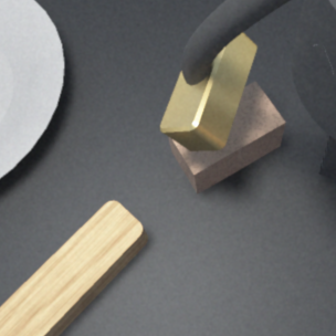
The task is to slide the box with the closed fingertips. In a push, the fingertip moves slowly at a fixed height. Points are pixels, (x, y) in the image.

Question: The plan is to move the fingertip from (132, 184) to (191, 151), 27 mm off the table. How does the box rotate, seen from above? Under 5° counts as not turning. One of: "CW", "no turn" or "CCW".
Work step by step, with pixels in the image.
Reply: In the image, it goes mostly right.
The center of mass is at (226, 138). Projected to the push's height, it's at (226, 132).
The push's line passes through the center of mass.
Pushing right, through the center of mass, slides it with almost no turn.
Answer: no turn
